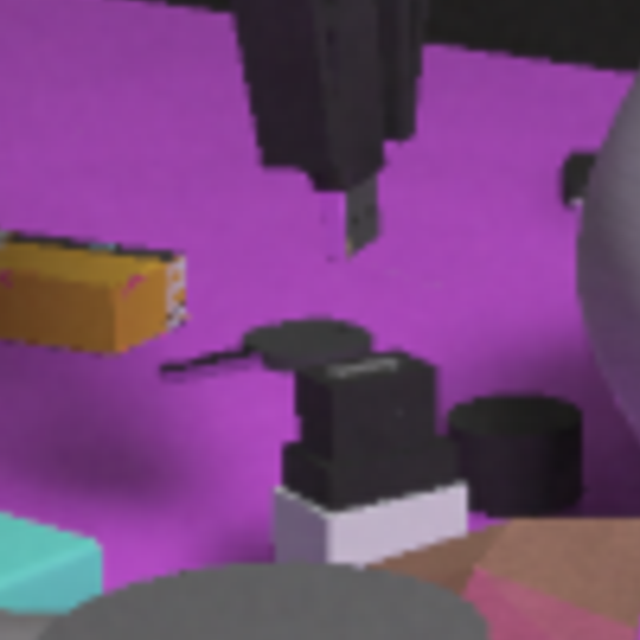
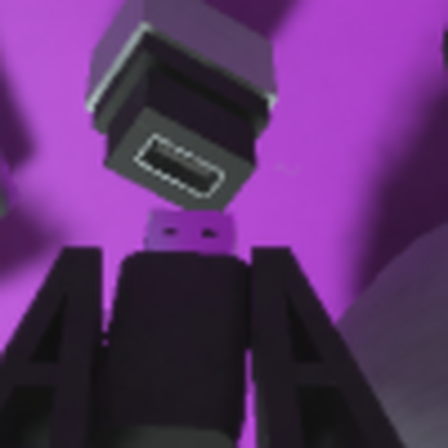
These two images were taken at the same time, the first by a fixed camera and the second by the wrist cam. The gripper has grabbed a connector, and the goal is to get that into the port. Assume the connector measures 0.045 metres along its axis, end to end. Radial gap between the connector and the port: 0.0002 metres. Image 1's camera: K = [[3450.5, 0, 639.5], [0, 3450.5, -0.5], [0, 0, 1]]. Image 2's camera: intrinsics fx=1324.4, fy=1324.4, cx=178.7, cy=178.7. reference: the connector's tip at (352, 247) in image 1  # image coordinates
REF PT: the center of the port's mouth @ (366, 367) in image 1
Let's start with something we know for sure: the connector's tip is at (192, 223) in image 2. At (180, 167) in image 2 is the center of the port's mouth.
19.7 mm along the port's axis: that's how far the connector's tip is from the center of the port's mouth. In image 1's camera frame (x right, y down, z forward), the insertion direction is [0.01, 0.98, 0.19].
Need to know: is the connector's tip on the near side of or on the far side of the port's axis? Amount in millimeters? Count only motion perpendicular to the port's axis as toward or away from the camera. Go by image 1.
3.0 mm to the far side
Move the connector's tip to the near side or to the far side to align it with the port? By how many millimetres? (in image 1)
3.0 mm to the near side
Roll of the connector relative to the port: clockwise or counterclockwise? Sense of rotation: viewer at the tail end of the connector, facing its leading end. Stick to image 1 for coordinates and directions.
Counterclockwise
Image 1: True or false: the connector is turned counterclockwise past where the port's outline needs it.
True
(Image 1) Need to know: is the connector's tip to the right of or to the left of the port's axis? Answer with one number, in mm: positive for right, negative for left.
-1.8
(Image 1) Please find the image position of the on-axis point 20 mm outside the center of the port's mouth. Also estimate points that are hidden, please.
(363, 250)
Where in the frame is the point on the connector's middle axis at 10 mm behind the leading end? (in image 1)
(349, 189)
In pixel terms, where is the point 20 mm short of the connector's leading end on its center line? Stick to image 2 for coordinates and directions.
(181, 310)
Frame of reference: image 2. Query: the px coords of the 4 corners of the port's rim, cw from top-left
(154, 137), (223, 174), (206, 197), (137, 160)
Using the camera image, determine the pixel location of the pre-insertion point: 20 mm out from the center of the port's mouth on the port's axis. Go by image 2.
(179, 242)
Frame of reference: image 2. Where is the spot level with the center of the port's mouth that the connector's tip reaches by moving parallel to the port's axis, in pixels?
(192, 150)
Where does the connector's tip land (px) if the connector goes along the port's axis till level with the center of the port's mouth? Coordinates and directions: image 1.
(355, 362)
